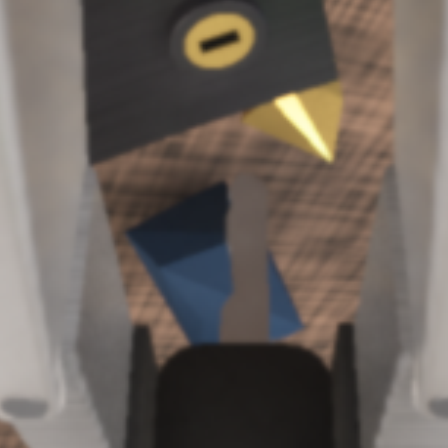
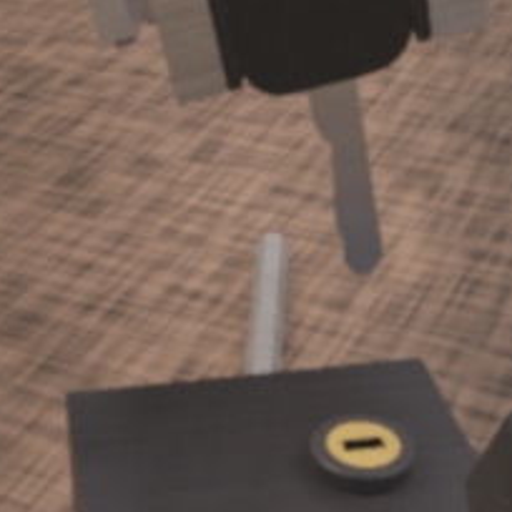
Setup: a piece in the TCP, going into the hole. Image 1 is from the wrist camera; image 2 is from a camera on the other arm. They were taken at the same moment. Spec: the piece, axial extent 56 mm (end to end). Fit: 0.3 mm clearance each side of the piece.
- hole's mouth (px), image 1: (219, 41)
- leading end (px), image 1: (245, 179)
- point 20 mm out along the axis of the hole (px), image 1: (246, 112)
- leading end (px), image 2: (363, 270)
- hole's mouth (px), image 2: (363, 444)
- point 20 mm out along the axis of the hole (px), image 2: (376, 350)
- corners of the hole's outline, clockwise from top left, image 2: (340, 440), (381, 436), (386, 447), (345, 452)
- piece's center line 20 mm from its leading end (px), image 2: (343, 155)
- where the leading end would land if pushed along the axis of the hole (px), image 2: (341, 443)
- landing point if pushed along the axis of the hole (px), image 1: (198, 44)
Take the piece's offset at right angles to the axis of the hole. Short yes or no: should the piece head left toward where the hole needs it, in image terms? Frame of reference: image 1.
No
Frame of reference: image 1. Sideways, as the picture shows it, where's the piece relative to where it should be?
Too far left
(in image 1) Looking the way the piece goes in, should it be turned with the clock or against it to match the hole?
Against it
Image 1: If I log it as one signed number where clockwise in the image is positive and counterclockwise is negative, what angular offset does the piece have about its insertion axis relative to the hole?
12°
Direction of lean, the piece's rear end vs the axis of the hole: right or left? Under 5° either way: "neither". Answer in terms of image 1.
left
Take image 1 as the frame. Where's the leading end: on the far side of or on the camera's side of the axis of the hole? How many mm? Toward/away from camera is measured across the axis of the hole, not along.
1.0 mm to the camera's side
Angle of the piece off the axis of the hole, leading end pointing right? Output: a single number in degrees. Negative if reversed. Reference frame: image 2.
14
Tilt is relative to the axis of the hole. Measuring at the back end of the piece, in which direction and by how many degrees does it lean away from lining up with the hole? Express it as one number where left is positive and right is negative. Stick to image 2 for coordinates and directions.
+14°
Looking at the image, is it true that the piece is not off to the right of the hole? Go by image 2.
Yes
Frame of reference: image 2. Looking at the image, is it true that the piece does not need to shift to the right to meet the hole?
No
